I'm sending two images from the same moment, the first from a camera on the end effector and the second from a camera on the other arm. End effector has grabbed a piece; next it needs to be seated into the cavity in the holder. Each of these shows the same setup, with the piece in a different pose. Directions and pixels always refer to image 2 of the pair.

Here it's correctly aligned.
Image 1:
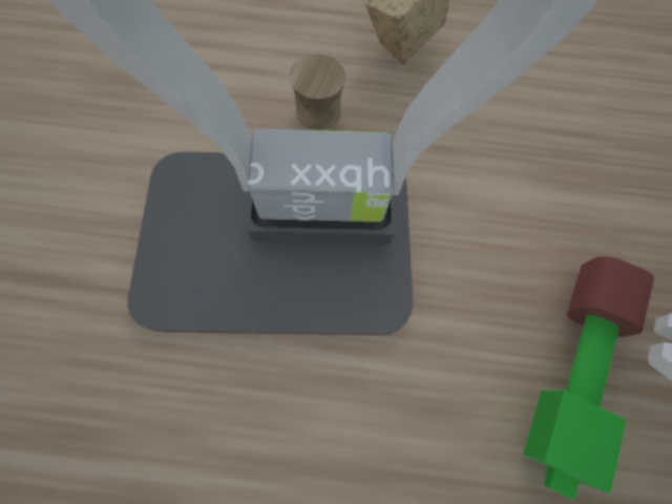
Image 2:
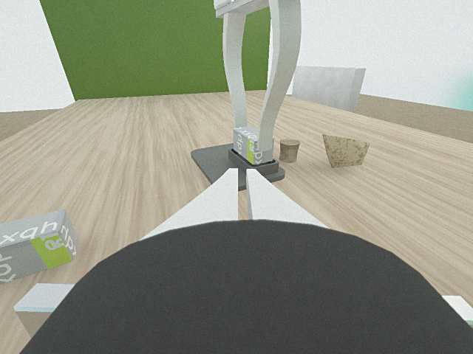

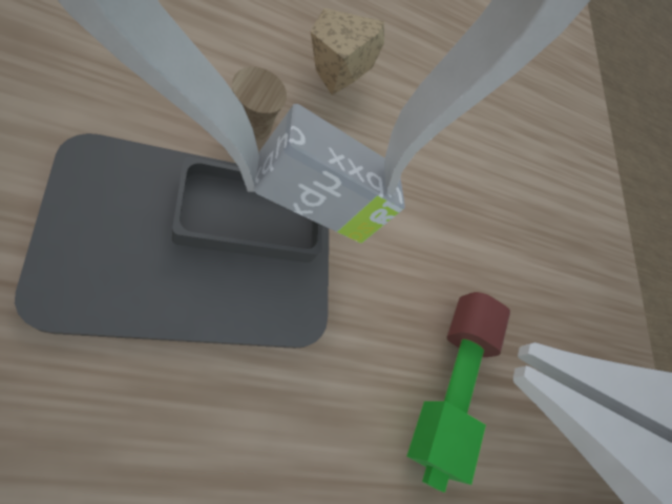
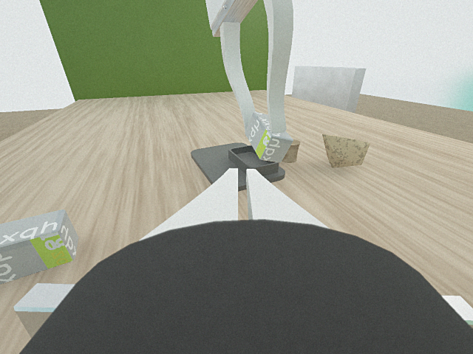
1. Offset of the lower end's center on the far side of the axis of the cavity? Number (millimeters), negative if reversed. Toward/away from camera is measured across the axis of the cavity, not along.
-16

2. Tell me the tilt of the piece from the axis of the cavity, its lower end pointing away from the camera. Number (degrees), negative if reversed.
+6

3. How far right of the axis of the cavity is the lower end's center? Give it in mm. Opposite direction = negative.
+10

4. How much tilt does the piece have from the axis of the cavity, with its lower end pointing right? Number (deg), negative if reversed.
-21
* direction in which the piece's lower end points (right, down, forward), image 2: [-0.34, 0.76, 0.56]

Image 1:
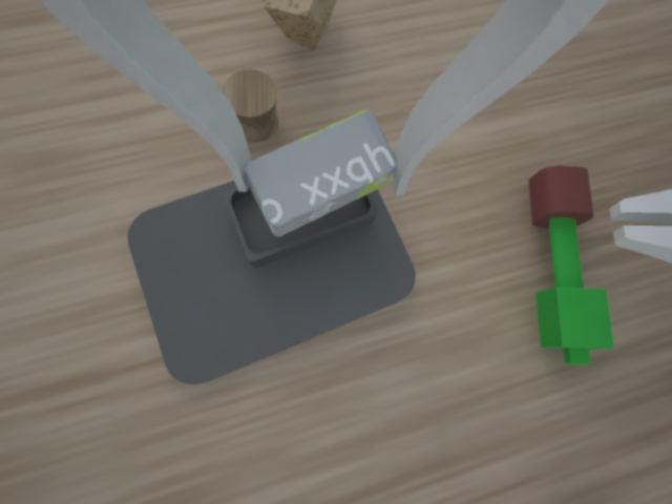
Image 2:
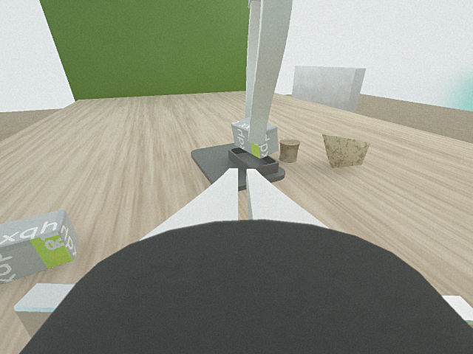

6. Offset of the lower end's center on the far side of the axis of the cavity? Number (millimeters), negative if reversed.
-6

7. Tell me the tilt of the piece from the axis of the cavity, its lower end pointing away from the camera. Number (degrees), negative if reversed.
+5

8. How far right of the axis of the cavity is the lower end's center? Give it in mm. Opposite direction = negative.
+4

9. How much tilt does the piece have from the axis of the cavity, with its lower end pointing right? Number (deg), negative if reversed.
+9
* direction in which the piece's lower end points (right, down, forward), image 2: [0.16, 0.83, 0.53]

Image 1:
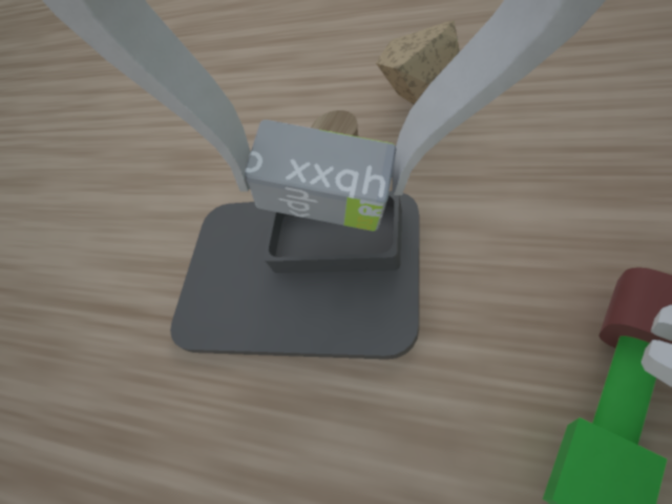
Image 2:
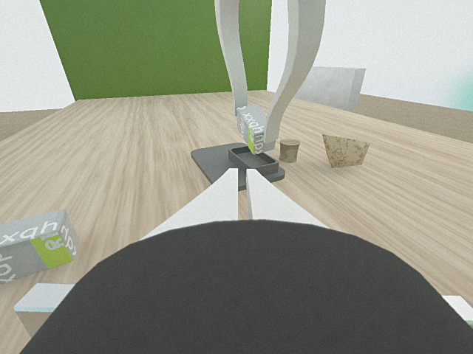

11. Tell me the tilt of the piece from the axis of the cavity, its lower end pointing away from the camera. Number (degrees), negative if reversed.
+19

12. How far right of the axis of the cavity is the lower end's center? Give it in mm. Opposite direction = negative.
+3
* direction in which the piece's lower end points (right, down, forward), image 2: [0.03, 0.67, 0.74]

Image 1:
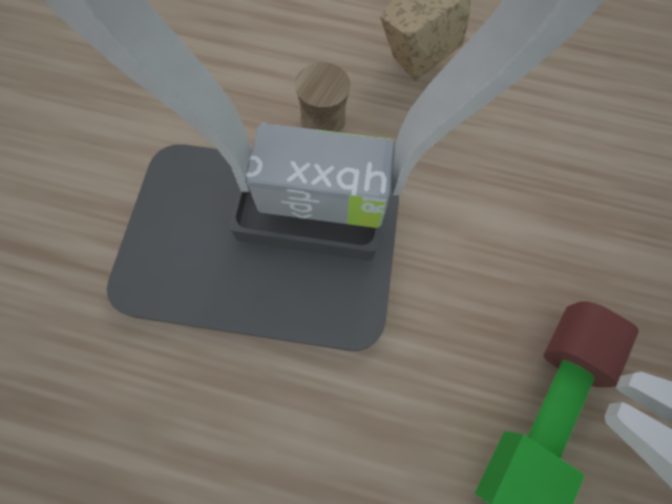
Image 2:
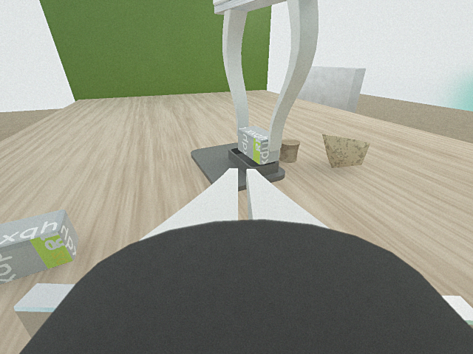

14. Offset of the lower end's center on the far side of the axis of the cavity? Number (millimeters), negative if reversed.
-2

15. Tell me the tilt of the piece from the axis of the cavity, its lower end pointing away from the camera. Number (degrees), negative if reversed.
-1

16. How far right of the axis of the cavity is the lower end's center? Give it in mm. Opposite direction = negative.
+6

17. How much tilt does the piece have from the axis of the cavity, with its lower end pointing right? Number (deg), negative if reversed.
0
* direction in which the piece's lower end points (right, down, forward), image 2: [0.01, 0.88, 0.47]

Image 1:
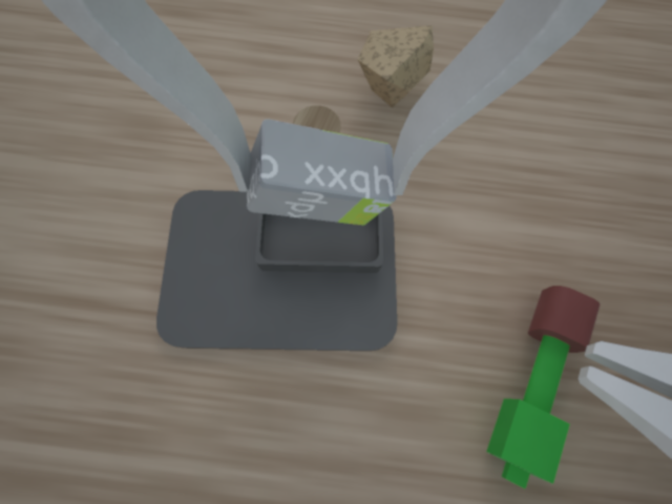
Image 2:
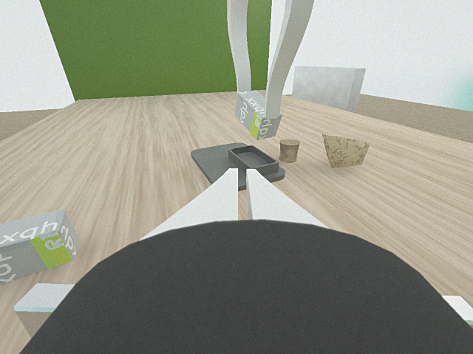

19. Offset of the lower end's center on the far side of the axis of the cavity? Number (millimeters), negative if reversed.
+6

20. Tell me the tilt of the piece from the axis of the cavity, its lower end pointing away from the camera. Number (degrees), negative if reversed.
+18

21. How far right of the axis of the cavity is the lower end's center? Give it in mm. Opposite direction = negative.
+1

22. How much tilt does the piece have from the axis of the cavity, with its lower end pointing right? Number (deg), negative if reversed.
-10
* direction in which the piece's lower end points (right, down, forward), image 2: [-0.15, 0.67, 0.73]
